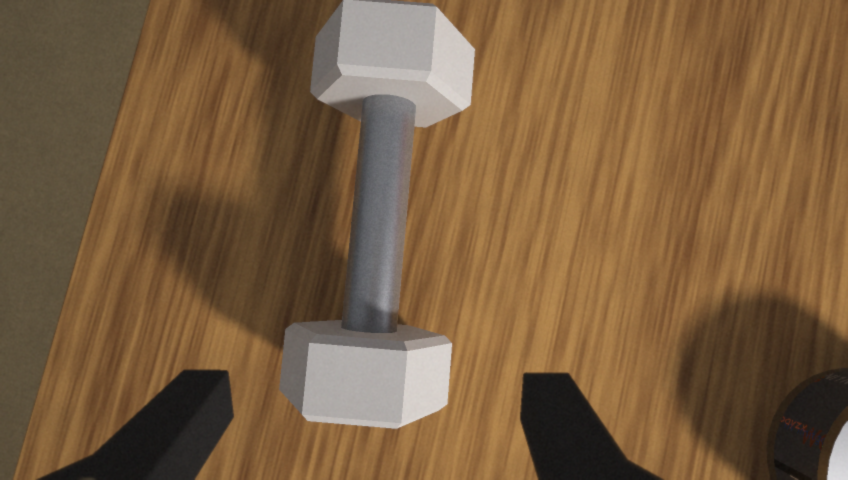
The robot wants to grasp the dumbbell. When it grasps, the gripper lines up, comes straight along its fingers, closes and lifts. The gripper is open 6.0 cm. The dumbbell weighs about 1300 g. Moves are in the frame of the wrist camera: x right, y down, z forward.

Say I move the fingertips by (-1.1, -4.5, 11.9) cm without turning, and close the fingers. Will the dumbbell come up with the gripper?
Yes.

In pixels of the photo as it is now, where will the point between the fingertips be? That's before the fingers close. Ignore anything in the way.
(378, 212)

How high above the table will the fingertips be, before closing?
2.3 cm

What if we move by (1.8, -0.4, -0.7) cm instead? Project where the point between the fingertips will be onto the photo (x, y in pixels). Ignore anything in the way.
(467, 387)

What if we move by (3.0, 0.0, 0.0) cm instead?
(518, 396)

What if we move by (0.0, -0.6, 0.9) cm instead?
(380, 356)

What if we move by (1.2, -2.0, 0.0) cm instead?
(436, 300)

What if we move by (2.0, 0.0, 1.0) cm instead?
(466, 381)

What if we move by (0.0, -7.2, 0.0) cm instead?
(376, 46)

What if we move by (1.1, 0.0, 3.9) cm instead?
(428, 352)
